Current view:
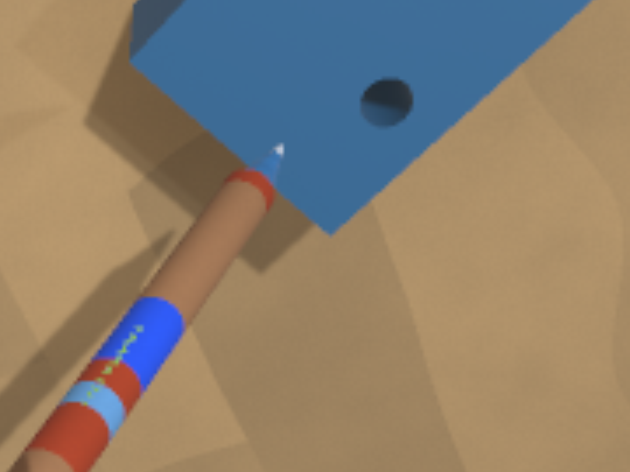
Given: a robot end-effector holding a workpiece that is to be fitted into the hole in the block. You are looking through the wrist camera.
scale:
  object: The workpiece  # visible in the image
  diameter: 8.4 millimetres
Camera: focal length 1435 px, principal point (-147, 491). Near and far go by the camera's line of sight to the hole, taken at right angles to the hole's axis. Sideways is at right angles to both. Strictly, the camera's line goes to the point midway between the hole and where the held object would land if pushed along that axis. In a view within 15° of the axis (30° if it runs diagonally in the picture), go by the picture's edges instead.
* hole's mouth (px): (386, 103)
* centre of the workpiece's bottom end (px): (281, 146)
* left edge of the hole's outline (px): (360, 111)
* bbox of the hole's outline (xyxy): [360, 78, 413, 127]
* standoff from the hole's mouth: 25 mm
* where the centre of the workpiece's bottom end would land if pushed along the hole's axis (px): (273, 97)
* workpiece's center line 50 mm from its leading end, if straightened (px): (303, 273)
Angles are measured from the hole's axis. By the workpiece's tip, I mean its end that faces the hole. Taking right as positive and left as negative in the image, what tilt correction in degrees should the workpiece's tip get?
-21°
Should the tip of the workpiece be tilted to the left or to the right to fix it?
The tip should be tilted to the left.
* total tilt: 21°
